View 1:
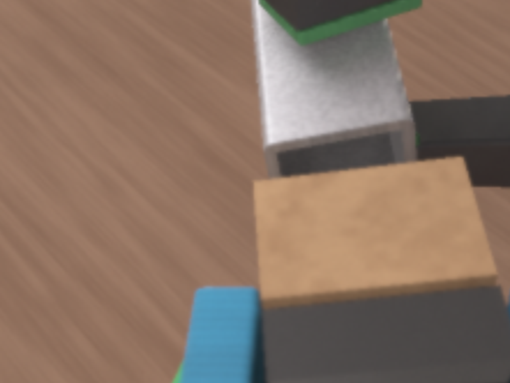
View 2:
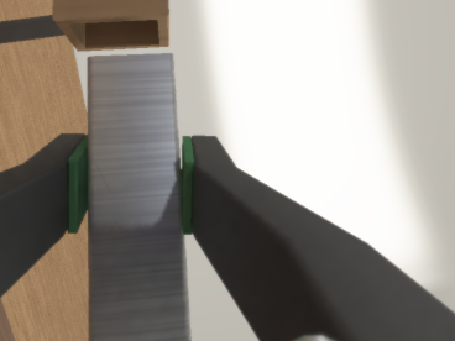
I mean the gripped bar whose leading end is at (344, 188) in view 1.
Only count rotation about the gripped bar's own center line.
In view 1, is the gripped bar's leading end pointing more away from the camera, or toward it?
toward
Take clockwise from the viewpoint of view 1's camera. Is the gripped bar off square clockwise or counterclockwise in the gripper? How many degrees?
counterclockwise, 4°
